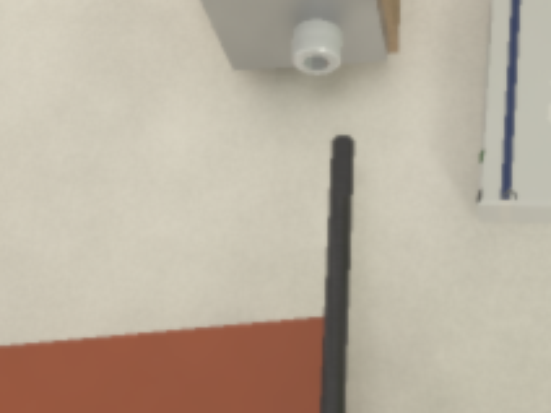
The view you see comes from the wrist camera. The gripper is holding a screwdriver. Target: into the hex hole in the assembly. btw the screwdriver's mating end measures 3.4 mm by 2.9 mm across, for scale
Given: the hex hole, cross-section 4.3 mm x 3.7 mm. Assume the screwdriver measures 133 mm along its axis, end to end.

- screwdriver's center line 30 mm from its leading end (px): [335, 333]
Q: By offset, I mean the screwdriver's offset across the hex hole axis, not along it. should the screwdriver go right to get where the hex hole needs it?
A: no
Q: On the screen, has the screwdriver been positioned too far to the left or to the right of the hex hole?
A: It has been positioned too far to the right.
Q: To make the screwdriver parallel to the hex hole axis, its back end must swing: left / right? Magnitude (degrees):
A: 0 degrees
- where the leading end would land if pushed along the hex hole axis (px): [345, 64]
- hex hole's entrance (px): [316, 63]
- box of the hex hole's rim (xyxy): [302, 56, 329, 70]
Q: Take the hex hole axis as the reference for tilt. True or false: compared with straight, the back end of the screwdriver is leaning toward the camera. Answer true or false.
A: true
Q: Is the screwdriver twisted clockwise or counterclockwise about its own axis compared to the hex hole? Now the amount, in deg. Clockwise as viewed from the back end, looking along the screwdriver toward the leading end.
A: Unclear from this view: probably between 17 degrees clockwise and 33 degrees counterclockwise. A closer look or another angle would help.
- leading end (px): [343, 139]
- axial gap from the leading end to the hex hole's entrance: 12.4 mm
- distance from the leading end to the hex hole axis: 4.4 mm
